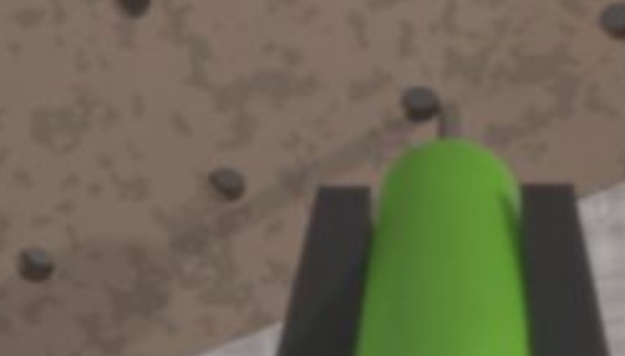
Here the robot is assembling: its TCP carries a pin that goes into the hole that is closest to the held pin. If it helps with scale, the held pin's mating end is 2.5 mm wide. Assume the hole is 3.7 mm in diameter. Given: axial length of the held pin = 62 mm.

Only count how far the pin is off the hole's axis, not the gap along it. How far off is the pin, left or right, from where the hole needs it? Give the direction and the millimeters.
2.9 mm right

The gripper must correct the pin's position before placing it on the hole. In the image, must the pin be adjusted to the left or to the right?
To the left
